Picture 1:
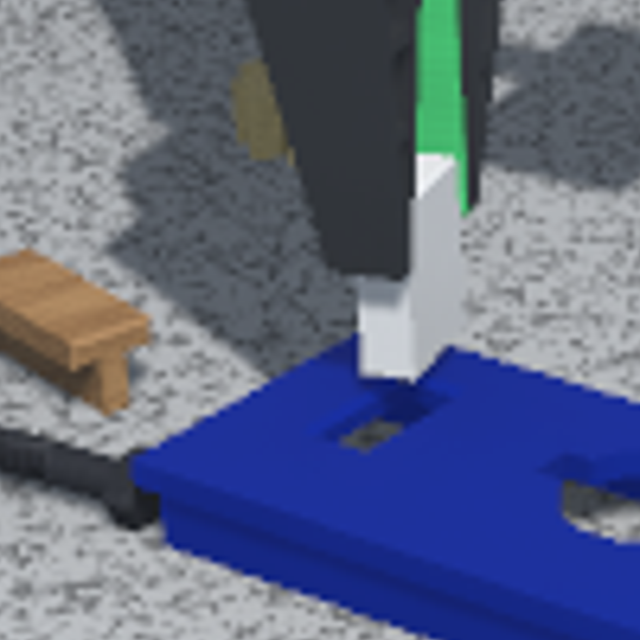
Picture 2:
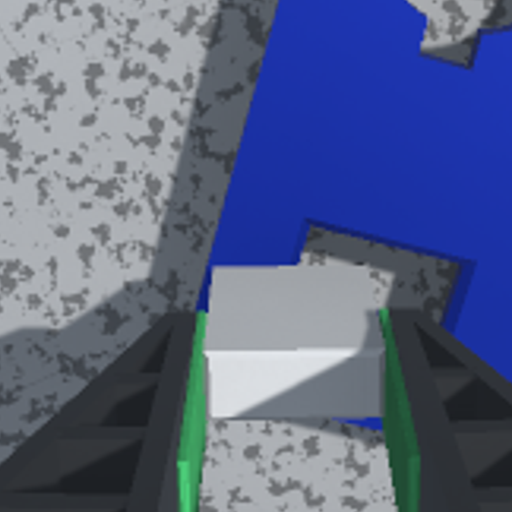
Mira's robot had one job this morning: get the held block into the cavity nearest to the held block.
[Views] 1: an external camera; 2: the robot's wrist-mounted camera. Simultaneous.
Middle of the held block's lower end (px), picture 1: [415, 352]
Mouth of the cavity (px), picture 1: [385, 409]
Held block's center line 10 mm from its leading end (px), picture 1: [412, 299]
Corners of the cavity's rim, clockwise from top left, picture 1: [312, 429], [405, 374], [457, 390], [364, 446]
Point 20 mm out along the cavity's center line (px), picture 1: [378, 303]
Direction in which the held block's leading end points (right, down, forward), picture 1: [-0.02, 0.89, 0.45]
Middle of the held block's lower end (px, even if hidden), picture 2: [290, 294]
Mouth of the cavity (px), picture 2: [377, 283]
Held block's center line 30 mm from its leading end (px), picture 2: [294, 377]
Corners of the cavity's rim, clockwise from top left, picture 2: [310, 228], [465, 268], [442, 335], [290, 297]
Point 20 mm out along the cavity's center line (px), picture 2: [388, 333]
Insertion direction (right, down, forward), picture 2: [0.02, -0.27, 0.96]
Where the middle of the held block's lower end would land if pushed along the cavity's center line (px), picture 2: [290, 283]
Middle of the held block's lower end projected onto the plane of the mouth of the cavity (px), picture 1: [417, 376]
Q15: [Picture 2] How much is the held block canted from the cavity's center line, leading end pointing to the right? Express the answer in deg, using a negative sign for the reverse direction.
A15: 0
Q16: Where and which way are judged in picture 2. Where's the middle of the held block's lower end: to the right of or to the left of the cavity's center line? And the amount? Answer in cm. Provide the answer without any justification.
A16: Left, 1.30 cm
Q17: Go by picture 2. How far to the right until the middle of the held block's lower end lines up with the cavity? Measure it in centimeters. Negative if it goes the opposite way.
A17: 1.30
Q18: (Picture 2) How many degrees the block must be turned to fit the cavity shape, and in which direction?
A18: 16° clockwise
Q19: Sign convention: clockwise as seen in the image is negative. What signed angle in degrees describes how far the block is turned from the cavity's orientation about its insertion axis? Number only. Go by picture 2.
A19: 16
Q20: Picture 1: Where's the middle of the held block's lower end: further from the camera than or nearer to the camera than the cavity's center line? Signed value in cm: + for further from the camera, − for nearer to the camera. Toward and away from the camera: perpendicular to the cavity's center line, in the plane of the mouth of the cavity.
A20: 1.19
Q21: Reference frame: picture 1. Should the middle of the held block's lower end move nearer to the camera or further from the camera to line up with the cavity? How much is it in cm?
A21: Nearer, 1.19 cm
